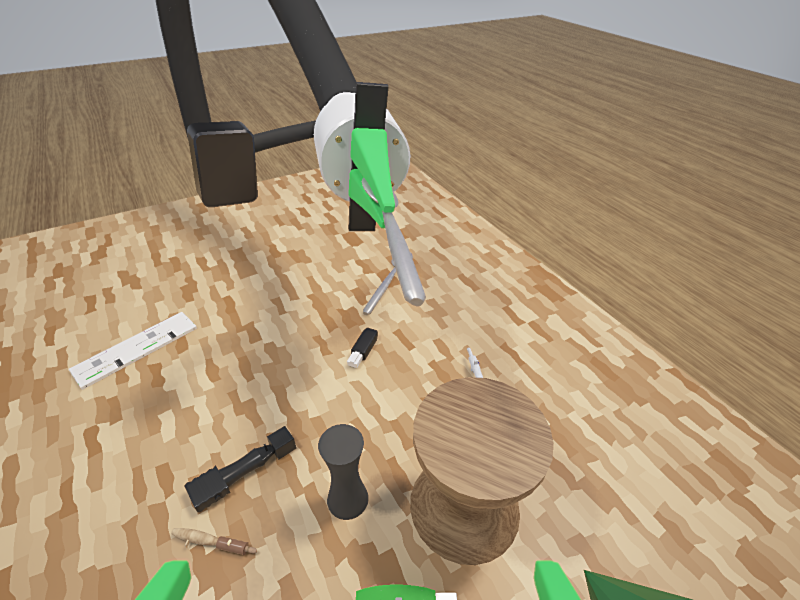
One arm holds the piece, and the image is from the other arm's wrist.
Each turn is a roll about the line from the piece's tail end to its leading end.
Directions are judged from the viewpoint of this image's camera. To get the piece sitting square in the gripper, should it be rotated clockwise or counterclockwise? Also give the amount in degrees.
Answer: counterclockwise, 23 degrees
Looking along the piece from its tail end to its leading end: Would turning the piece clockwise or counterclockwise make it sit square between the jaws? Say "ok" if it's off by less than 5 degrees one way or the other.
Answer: clockwise
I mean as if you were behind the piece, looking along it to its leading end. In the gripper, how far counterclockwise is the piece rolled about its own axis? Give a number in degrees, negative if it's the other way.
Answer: +23
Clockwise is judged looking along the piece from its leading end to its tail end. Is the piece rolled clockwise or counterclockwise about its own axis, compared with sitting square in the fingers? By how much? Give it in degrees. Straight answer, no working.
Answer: clockwise, 23 degrees
